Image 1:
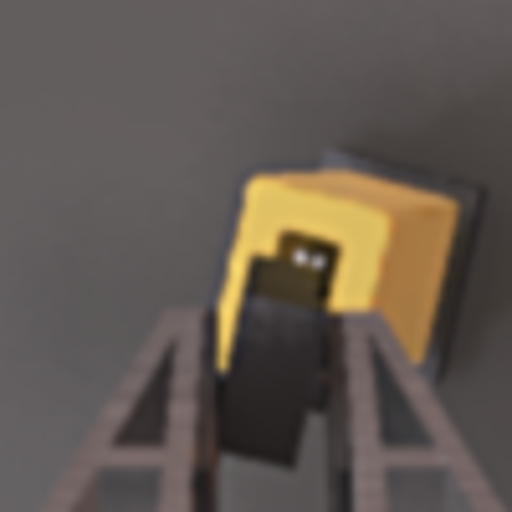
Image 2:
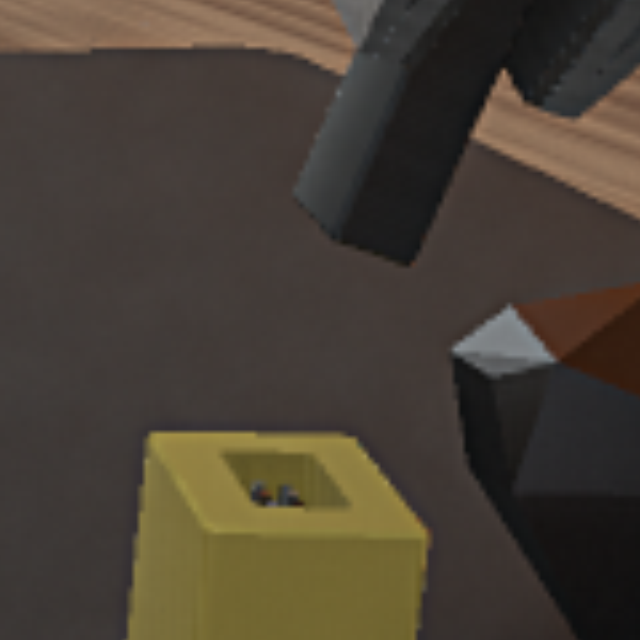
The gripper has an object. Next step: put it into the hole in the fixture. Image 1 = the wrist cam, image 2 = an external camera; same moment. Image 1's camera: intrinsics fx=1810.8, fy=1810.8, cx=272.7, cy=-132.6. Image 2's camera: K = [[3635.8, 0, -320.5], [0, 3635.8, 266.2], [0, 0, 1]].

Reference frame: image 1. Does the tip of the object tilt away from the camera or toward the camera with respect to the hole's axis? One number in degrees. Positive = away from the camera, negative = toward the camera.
+14

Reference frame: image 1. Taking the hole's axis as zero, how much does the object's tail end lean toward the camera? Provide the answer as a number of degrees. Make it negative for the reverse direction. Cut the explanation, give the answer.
+14

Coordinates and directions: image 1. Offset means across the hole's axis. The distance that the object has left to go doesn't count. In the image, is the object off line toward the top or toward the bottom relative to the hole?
Toward the bottom

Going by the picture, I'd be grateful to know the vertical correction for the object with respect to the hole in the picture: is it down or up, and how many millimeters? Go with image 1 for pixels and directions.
Up, 2 mm

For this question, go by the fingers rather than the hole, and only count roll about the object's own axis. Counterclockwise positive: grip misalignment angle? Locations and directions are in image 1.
-13°

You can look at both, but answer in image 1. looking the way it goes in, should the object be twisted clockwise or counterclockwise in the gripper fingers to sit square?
counterclockwise

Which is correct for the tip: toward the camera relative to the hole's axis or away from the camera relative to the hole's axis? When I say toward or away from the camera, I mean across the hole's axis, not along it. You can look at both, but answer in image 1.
Toward

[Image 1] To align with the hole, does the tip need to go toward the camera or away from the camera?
Away

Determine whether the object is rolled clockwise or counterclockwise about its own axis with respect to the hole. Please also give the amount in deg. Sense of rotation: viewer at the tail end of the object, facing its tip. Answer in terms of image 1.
1 deg counterclockwise

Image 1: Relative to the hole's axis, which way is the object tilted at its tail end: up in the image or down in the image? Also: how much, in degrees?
9 deg down
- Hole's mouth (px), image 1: (299, 289)
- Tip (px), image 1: (270, 315)
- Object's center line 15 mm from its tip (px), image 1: (270, 346)
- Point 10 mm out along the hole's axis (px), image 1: (272, 296)
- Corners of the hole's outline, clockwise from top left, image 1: (280, 225), (343, 243), (317, 353), (254, 334)
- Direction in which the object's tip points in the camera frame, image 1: [0.00, 0.07, 1.00]
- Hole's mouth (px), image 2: (284, 479)
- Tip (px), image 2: (350, 232)
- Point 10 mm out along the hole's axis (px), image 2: (300, 346)
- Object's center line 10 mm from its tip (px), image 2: (408, 101)
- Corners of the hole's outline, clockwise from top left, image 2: (217, 450), (312, 452), (355, 509), (255, 506)
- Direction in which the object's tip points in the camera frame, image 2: [-0.35, 0.90, 0.25]
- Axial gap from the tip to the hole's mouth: 19 mm
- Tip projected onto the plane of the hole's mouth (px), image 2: (321, 481)
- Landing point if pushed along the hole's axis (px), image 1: (321, 299)
